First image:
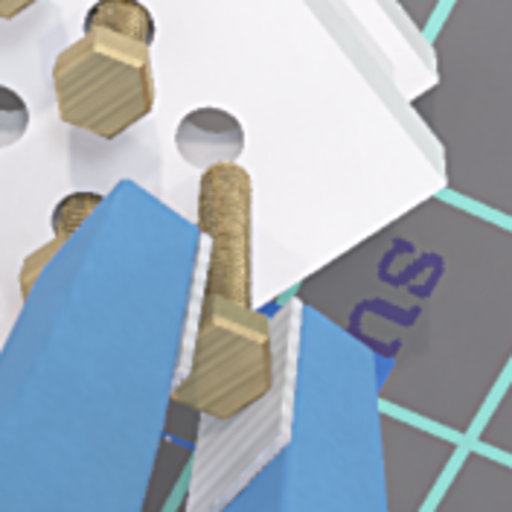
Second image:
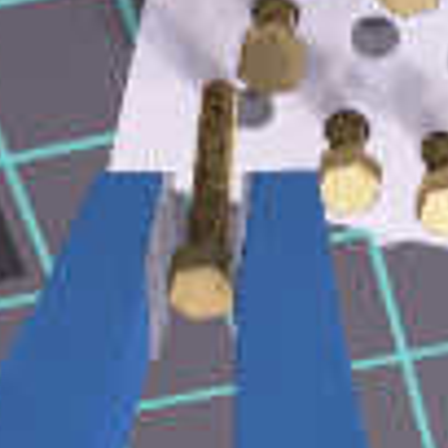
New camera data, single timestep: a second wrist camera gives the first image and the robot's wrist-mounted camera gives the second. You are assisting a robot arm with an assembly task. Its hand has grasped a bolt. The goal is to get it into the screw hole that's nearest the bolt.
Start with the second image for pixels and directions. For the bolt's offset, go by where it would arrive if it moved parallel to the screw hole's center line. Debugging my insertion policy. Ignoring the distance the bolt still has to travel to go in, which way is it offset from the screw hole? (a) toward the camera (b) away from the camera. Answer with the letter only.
a
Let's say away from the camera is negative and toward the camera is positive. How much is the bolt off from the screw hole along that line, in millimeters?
+1.6 mm
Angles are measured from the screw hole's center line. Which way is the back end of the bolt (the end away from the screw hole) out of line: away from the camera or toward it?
Away from the camera
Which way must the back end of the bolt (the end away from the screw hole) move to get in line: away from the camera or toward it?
Toward it
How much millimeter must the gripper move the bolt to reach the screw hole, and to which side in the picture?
3.4 mm to the right
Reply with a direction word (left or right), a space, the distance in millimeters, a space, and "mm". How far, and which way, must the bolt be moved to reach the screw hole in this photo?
right 3.4 mm
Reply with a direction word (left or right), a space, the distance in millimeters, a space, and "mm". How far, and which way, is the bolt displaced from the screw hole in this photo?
left 3.4 mm
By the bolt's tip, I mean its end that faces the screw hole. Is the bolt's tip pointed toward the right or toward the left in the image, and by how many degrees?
Toward the left, 2°
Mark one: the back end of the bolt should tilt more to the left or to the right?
left
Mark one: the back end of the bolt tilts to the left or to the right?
right
